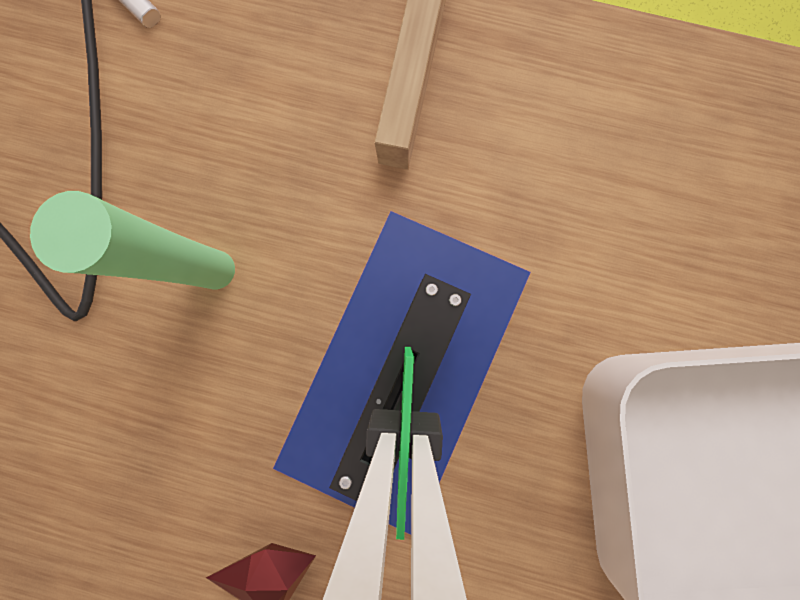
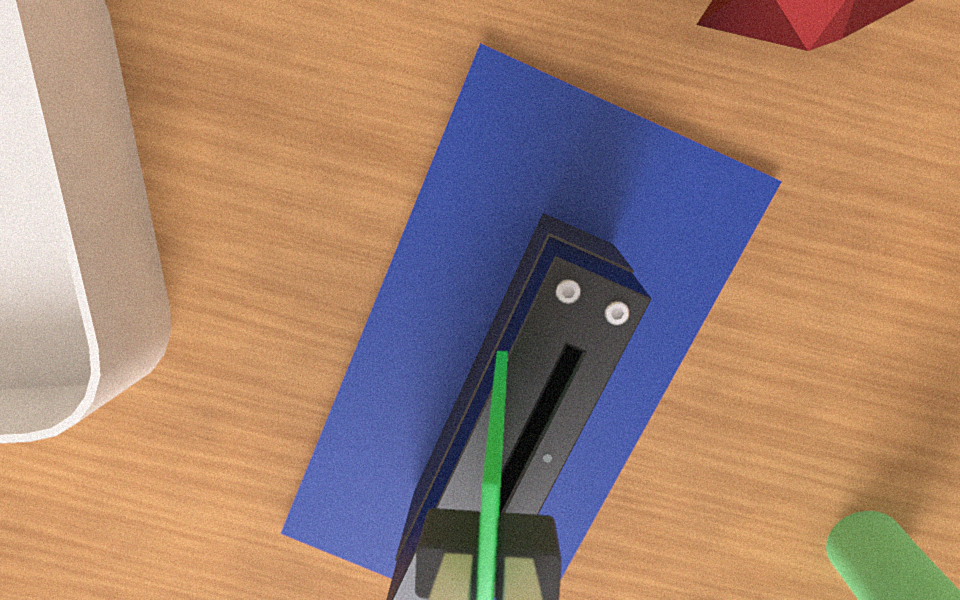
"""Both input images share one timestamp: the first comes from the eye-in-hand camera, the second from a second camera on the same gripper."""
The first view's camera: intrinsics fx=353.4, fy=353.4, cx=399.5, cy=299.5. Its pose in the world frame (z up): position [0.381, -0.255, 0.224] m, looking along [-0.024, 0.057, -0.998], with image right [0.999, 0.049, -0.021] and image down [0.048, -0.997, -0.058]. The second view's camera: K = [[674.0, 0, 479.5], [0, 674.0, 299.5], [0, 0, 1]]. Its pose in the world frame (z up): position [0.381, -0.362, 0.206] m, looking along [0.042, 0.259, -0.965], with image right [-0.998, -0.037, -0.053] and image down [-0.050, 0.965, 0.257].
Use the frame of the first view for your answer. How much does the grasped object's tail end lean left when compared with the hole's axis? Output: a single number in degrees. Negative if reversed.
-0.6

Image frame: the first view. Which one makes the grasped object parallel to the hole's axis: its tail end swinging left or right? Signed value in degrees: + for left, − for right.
0.6

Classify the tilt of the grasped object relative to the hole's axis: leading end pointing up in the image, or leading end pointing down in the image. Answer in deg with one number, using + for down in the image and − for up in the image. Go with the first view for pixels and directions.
1.2

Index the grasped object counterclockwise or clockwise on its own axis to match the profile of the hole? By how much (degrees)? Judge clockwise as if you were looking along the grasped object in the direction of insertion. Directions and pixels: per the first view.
Clockwise, 21.1 deg

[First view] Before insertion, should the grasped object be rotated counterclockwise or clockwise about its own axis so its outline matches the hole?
Clockwise

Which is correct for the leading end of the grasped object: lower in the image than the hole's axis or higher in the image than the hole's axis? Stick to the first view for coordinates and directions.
Higher

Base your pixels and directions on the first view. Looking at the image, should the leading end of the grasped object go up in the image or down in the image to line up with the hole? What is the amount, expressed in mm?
Down, 1.0 mm
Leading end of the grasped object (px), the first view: (404, 405)
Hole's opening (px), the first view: (389, 406)
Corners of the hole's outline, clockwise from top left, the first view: (410, 350), (418, 354), (369, 463), (361, 460)
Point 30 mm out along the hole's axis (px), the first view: (385, 427)
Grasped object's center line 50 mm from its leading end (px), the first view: (404, 444)
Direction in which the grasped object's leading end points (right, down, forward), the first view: [0.01, 0.08, 1.00]
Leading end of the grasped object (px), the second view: (496, 456)
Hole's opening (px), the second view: (525, 448)
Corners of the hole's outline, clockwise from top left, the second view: (567, 346), (583, 352), (487, 541), (472, 535)
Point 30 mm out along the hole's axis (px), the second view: (527, 526)
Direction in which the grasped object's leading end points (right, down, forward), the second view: [0.06, -0.28, 0.96]
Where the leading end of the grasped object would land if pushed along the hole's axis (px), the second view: (497, 451)
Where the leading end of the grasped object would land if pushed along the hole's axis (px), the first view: (404, 404)
